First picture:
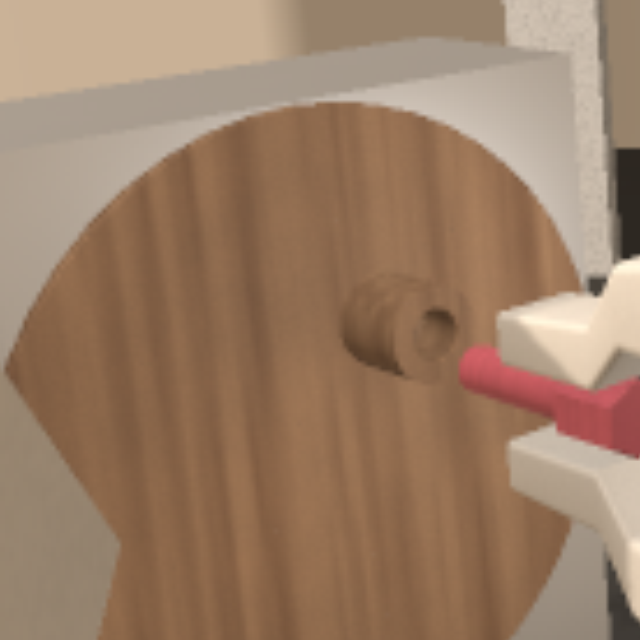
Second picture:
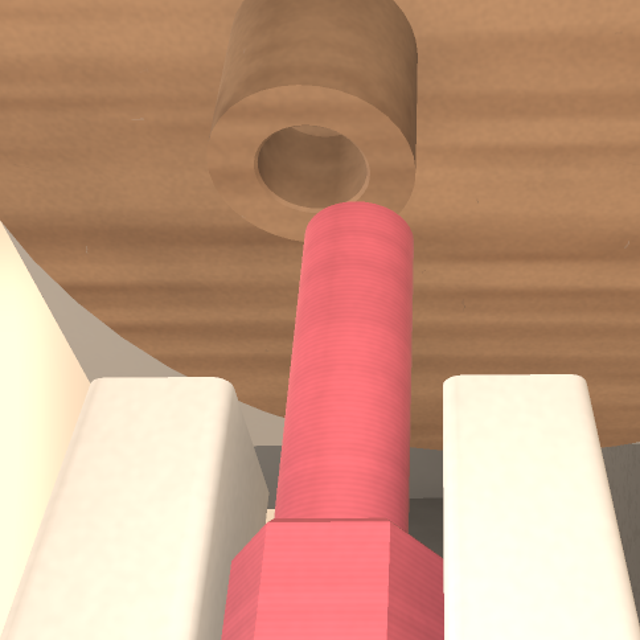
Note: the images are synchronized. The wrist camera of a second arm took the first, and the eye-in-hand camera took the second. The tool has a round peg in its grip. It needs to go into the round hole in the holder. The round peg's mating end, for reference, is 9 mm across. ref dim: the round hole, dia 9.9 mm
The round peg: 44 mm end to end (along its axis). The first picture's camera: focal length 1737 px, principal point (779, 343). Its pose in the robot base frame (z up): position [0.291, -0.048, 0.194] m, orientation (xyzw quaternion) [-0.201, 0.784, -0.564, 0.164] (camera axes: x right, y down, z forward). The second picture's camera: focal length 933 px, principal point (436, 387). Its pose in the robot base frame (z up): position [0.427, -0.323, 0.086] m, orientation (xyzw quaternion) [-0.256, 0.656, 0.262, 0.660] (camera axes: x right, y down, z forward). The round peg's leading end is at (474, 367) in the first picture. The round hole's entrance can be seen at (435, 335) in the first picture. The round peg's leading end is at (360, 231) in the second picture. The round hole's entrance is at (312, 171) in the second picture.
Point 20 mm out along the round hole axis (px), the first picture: (504, 355)
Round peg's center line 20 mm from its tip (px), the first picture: (545, 389)
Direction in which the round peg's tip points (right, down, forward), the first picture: [-0.74, -0.19, 0.65]
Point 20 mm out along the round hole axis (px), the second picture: (293, 347)
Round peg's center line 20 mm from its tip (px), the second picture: (347, 435)
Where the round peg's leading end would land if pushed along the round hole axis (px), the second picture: (364, 157)
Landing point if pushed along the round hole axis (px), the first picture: (444, 357)
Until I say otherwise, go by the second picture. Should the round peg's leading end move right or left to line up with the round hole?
Left
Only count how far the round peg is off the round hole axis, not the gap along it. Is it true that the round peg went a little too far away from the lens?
No
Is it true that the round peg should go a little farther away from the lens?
Yes
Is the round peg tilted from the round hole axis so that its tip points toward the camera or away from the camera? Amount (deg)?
0.2° toward
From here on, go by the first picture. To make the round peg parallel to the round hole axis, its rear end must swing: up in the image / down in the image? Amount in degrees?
0.0°
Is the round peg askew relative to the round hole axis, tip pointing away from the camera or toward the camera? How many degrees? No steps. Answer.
0.2° away
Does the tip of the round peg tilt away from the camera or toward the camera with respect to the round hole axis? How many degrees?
0.2° away
